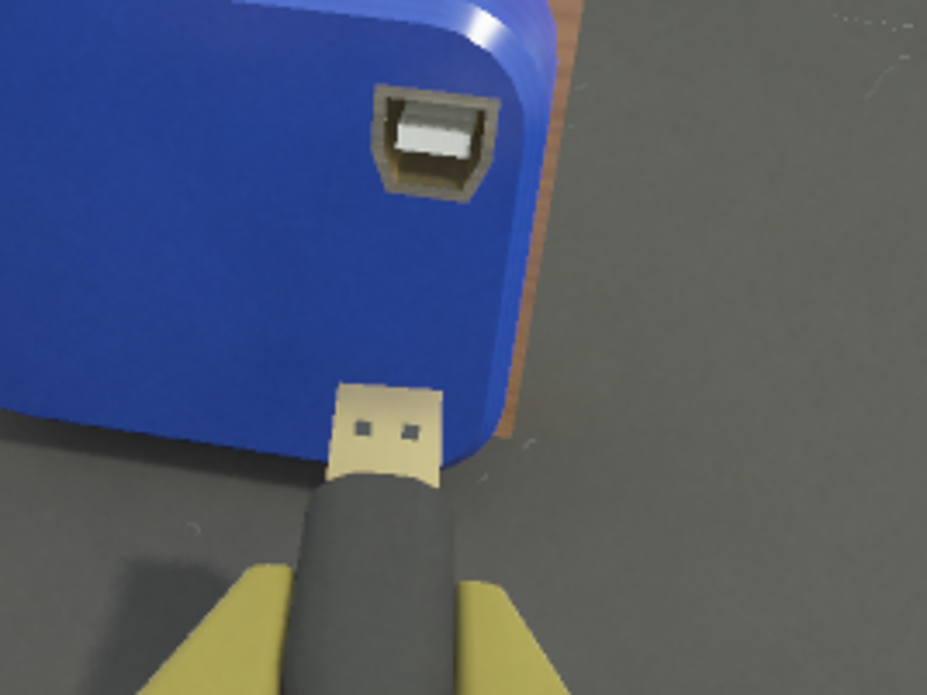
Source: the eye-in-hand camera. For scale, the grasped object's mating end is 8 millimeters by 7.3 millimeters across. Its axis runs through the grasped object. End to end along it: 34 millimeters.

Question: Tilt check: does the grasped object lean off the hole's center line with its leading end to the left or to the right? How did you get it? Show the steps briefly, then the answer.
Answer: Leading end at (387, 421)
20 mm back along its center line: (373, 604)
If it were straight, that would be at (340, 599)
The difference has a component of 32.9 px to the right
At about 14.86 px/mm, that's 32.9 / 14.86 = 2.2 mm
Its rear end leans asin(2.2 / 20) = 6° that way, so its leading end points to the left
Final answer: Left
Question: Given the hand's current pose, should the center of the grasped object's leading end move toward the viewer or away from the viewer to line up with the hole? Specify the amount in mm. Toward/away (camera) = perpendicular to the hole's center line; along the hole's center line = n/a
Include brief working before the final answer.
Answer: Leading end at (387, 421), hole at (432, 145)
Gap along the axis ≈ 24.0 mm
Pushed straight in, it lands at (428, 268)
Its miss has a component of 118.5 px away from the viewer
Scale that way ≈ 9.86 px/mm
Offset = 118.5 / 9.86 = 12.0 mm
Final answer: Toward, 12.0 mm
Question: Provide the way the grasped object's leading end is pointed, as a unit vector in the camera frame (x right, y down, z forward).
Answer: [0.07, -0.63, 0.77]
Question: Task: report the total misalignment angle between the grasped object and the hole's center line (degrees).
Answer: 6°
